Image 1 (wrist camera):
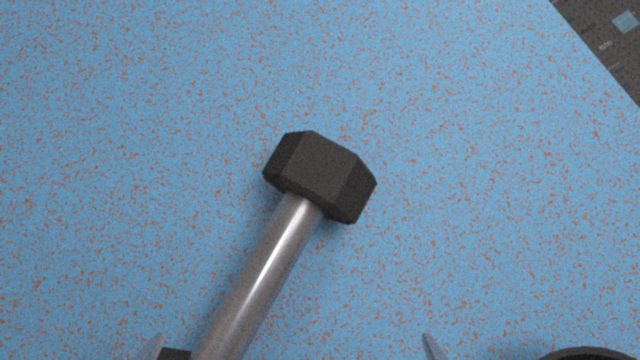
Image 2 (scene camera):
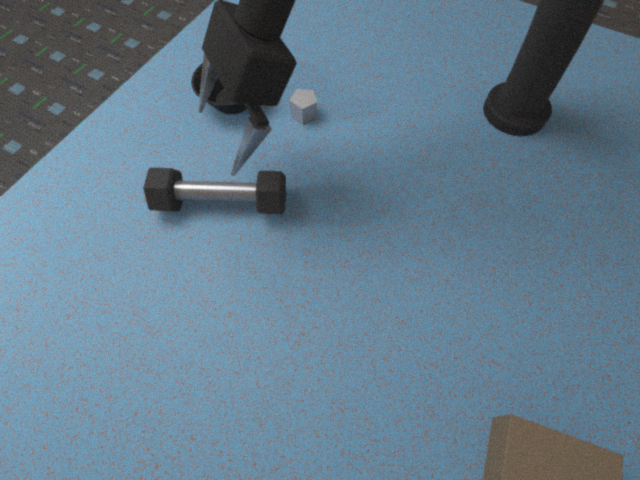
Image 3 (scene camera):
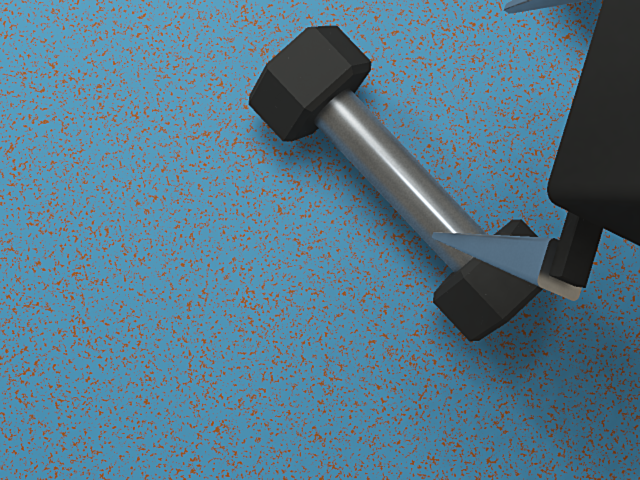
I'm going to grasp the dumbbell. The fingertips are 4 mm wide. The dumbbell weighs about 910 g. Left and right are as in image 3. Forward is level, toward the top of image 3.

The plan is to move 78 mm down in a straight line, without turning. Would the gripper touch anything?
Yes
